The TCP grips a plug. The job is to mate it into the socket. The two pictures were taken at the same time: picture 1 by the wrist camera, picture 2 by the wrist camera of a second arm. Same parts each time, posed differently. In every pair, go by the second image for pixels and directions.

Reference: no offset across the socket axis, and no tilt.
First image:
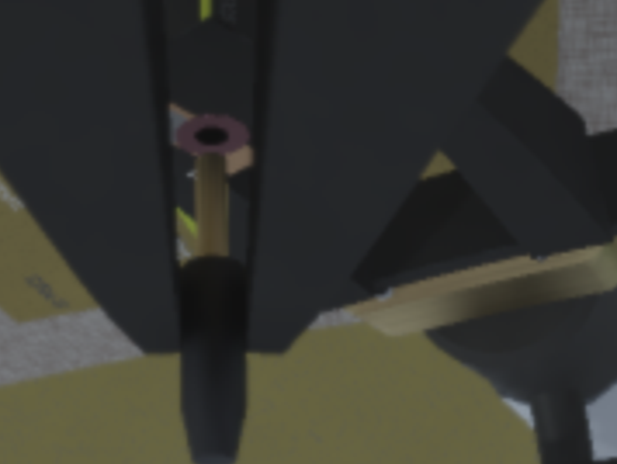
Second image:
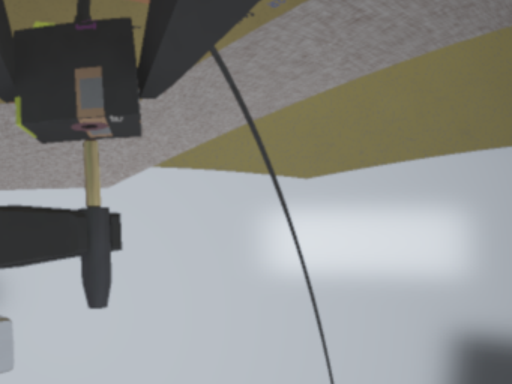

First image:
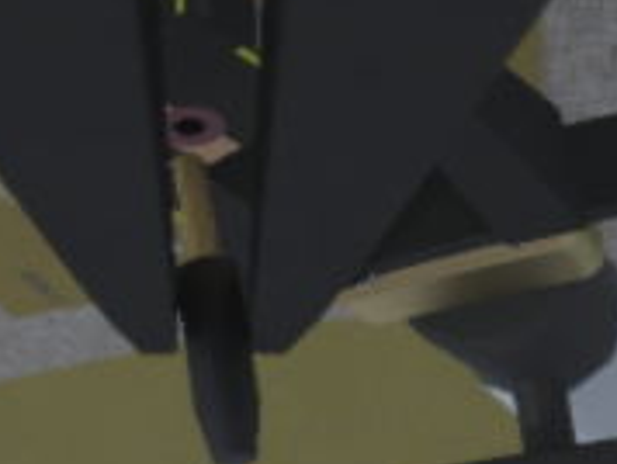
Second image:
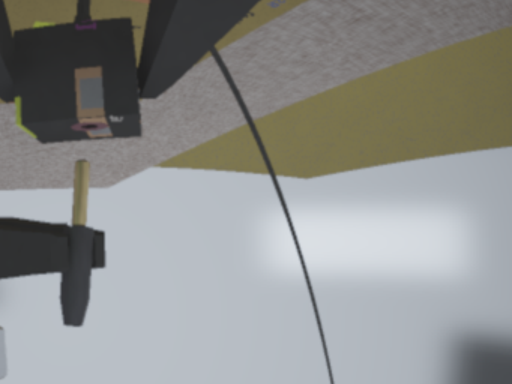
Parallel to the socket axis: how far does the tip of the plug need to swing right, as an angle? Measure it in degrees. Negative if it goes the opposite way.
-6
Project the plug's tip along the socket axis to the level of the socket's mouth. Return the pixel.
(80, 129)
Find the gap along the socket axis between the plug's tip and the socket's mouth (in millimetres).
8.7 mm
